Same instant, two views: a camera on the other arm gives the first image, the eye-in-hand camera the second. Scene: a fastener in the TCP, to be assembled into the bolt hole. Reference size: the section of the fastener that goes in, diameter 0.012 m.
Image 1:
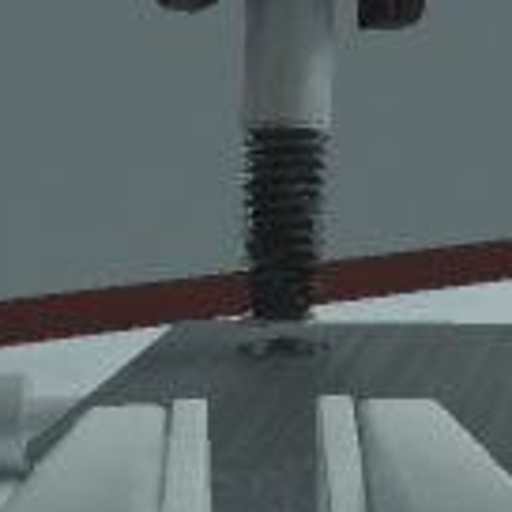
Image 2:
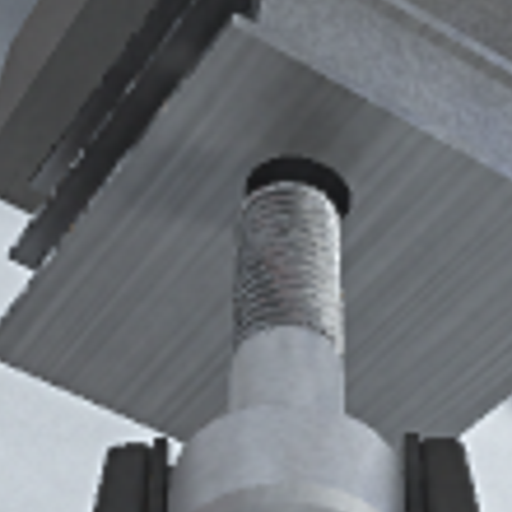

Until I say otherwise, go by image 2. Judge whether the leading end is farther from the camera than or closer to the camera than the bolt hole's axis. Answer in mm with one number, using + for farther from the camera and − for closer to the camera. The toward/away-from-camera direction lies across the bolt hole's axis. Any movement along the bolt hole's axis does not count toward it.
1.4

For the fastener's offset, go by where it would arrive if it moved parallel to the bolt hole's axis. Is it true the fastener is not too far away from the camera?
No

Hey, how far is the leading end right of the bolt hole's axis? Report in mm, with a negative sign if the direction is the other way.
-0.6

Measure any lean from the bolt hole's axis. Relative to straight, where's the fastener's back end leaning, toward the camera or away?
It's leaning toward the camera.

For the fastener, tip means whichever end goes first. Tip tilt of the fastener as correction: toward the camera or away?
As correction, the tip should be tilted 11° toward the camera.

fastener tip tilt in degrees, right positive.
-6

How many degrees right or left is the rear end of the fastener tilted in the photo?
6° right.
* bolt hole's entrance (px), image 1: [282, 347]
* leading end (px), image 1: [279, 327]
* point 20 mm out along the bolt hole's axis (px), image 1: [278, 196]
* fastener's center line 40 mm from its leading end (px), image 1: [289, 16]
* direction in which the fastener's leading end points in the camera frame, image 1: [-0.03, 0.99, 0.10]
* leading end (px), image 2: [287, 222]
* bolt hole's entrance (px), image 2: [298, 195]
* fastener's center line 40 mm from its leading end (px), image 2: [287, 464]
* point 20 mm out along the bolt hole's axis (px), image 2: [275, 327]
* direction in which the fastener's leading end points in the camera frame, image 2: [-0.03, -0.69, 0.72]
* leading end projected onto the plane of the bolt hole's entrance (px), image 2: [291, 203]
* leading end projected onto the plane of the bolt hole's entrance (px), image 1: [280, 349]
